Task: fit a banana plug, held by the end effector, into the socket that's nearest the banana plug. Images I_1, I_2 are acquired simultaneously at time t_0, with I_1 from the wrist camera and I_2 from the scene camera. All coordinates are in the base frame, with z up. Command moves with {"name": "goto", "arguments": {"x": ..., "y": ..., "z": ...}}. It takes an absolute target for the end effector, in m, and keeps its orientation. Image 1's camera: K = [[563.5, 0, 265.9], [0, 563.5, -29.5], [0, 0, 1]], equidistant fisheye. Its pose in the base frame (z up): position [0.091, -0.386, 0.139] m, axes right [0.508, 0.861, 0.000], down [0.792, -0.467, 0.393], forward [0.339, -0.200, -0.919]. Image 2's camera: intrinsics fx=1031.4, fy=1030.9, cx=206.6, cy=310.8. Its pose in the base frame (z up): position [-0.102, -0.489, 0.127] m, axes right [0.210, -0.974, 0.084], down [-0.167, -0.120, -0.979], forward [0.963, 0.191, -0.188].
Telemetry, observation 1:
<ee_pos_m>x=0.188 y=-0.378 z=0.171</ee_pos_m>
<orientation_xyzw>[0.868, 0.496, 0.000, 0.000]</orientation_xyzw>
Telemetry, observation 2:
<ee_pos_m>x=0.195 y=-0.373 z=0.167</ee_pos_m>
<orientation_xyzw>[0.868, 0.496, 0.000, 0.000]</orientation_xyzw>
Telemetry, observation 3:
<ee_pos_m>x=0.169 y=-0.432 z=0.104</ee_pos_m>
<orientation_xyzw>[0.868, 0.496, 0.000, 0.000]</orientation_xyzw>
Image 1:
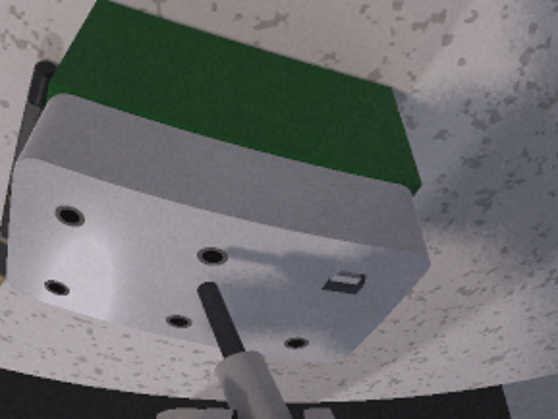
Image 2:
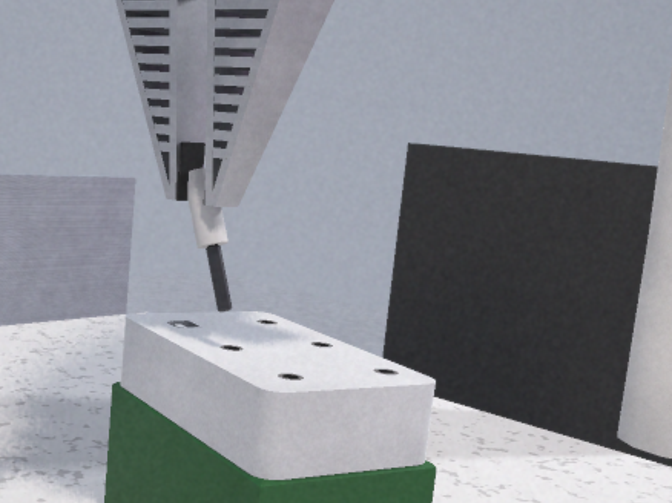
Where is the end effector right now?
x=0.169 y=-0.432 z=0.104
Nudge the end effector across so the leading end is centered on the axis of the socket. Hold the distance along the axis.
{"name": "goto", "arguments": {"x": 0.173, "y": -0.434, "z": 0.104}}
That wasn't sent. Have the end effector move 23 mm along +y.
{"name": "goto", "arguments": {"x": 0.169, "y": -0.409, "z": 0.104}}
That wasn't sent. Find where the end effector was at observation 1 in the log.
x=0.188 y=-0.378 z=0.171
